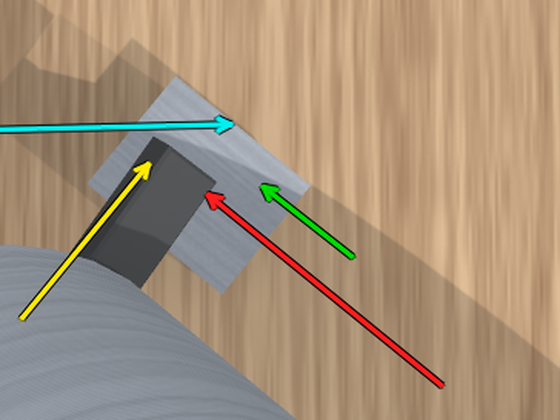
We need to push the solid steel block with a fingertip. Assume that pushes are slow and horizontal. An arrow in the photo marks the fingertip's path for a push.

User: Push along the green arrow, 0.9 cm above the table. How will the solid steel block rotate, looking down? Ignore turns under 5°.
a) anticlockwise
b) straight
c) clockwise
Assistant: a
